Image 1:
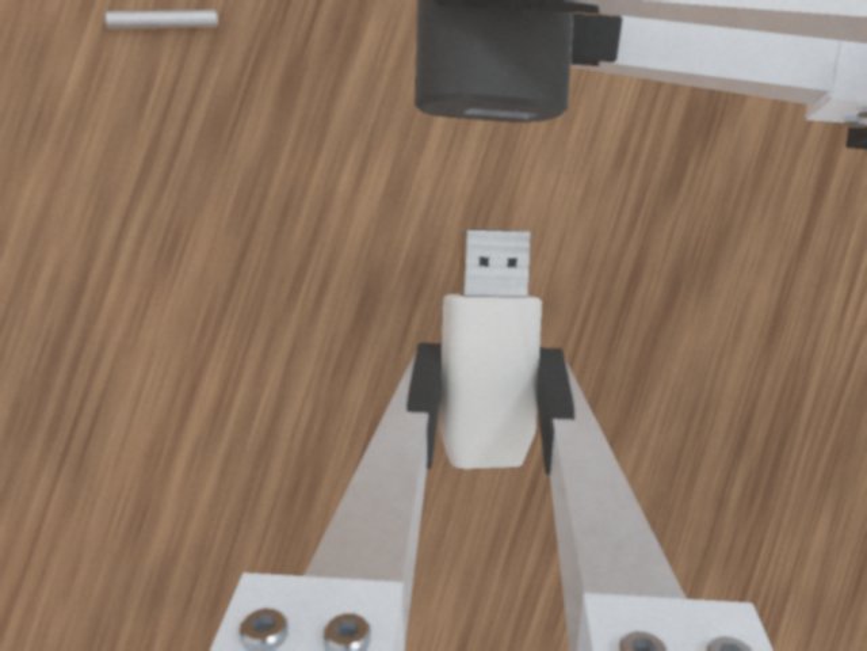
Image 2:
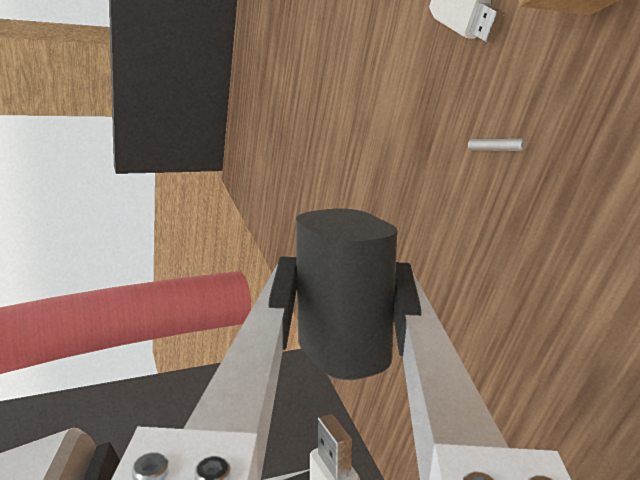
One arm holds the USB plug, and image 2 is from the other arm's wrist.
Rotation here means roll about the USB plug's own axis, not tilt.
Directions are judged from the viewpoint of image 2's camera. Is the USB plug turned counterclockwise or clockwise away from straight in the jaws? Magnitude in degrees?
Counterclockwise, 17°
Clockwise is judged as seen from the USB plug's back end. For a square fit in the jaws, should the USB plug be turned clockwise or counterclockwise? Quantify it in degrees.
Counterclockwise, 17°
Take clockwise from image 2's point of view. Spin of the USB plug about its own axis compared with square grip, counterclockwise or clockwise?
Counterclockwise
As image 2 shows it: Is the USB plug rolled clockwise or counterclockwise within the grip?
Counterclockwise
